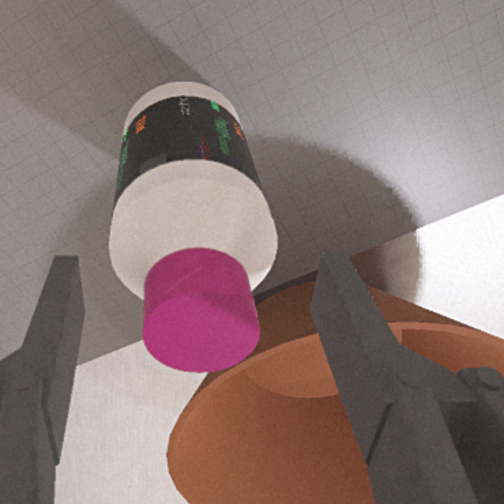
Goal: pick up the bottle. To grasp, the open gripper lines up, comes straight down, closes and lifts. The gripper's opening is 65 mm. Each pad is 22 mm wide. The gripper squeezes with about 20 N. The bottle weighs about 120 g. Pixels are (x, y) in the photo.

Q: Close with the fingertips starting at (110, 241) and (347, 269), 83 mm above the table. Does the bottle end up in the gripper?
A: Yes
